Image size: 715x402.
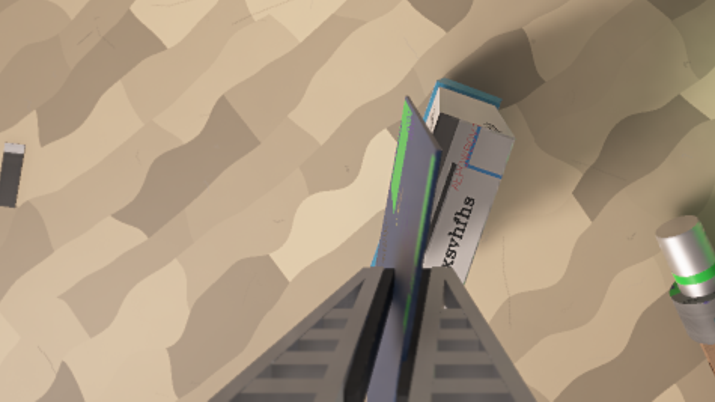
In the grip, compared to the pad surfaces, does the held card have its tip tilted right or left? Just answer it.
left
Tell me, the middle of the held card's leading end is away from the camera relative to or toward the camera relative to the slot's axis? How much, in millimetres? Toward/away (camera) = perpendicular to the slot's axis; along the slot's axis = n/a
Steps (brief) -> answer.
Tip at (389, 193), slot at (422, 256)
Gap along the axis ≈ 2.8 mm
Pushed straight in, it lands at (390, 189)
Its miss has a component of 62.0 px toward the camera
Scale that way ≈ 3.61 px/mm
Offset = 62.0 / 3.61 = 17.2 mm
Answer: toward, 17.2 mm
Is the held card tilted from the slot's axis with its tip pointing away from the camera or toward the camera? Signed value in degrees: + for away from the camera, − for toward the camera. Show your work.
Tip at (389, 193)
50 mm back along its center line: (394, 259)
If it were straight, that would be at (367, 275)
The difference has a component of 18.2 px toward the camera
At about 5.4 px/mm, that's 18.2 / 5.4 = 3.4 mm
Its rear end leans asin(3.4 / 50) = 4° that way, so its tip points away from the camera
Answer: +4
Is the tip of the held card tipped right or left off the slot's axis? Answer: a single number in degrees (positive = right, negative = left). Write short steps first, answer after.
Tip at (389, 193)
50 mm back along its center line: (394, 259)
If it were straight, that would be at (367, 275)
The difference has a component of 24.5 px right
At about 5.31 px/mm, that's 24.5 / 5.31 = 4.6 mm
Its rear end leans asin(4.6 / 50) = 5° that way, so its tip points left
Answer: -5
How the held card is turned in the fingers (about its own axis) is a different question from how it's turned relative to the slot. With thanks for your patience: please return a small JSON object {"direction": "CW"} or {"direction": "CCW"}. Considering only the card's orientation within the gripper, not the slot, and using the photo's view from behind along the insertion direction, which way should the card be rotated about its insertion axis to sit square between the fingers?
{"direction": "CCW"}
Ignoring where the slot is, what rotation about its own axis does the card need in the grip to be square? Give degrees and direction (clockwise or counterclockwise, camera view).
10° counterclockwise
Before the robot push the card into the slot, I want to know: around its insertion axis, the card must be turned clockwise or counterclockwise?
Clockwise
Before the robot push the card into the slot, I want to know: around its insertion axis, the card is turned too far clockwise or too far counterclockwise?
Too far counterclockwise
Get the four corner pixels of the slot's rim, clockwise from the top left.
(451, 165), (456, 167), (392, 348), (387, 346)
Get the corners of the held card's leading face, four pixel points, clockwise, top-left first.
(404, 100), (407, 100), (374, 289), (370, 289)
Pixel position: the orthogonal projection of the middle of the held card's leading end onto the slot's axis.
(421, 260)
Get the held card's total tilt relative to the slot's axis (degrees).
7 deg
